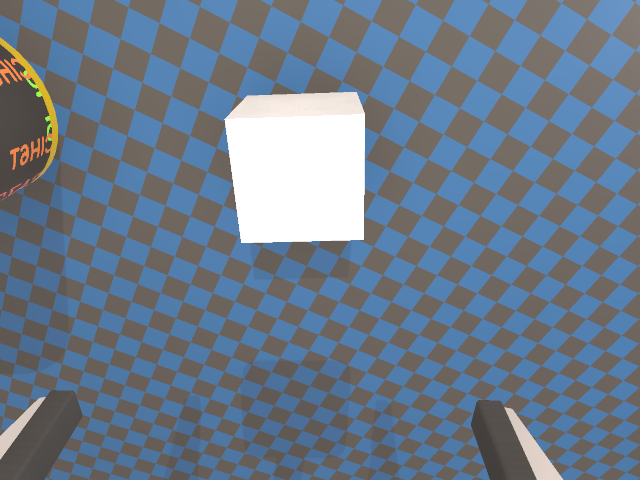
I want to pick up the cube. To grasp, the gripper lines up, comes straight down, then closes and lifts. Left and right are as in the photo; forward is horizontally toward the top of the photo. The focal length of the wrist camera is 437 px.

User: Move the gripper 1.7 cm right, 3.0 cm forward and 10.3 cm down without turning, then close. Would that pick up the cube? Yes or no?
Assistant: Yes

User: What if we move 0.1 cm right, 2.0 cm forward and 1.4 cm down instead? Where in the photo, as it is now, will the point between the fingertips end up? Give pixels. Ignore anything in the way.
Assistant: (281, 302)

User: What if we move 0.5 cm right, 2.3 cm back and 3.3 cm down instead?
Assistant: (304, 376)

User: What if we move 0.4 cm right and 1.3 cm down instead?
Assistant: (297, 368)
